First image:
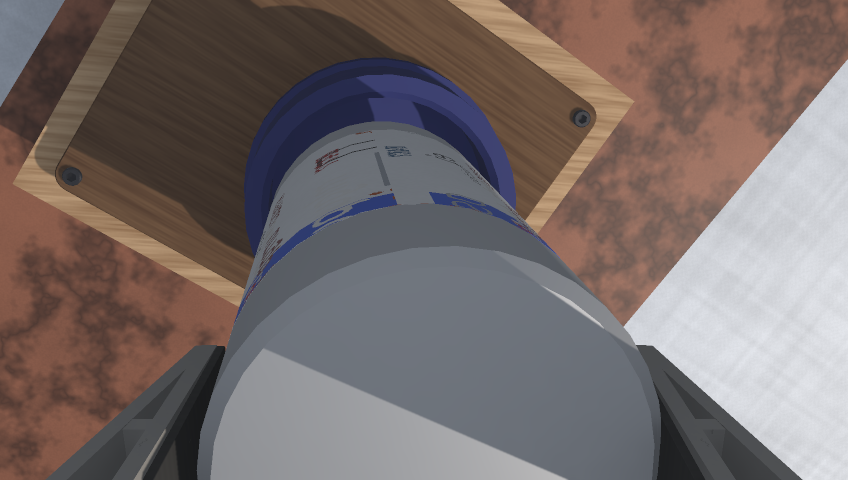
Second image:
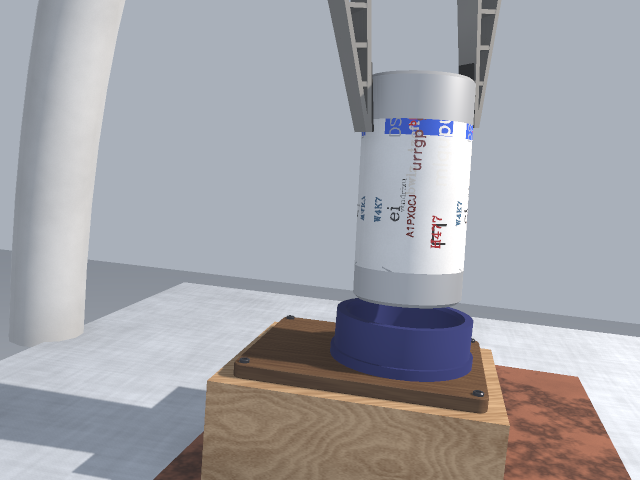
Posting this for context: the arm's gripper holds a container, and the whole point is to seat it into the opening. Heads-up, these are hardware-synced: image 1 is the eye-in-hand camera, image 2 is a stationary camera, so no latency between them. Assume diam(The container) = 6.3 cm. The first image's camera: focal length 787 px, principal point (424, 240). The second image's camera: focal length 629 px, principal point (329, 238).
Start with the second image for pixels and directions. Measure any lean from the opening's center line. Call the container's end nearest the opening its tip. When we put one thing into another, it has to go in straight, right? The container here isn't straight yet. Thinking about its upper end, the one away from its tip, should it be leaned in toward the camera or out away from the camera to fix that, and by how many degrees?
In toward the camera, 2 degrees.

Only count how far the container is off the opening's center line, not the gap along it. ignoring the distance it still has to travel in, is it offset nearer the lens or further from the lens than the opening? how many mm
nearer the lens, 3.1 mm

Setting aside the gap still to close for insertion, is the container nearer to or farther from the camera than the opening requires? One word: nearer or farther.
nearer

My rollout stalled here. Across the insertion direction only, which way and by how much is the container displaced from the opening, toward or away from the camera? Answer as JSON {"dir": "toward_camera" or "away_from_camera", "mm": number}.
{"dir": "toward_camera", "mm": 3.1}

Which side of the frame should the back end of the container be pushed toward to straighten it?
Right
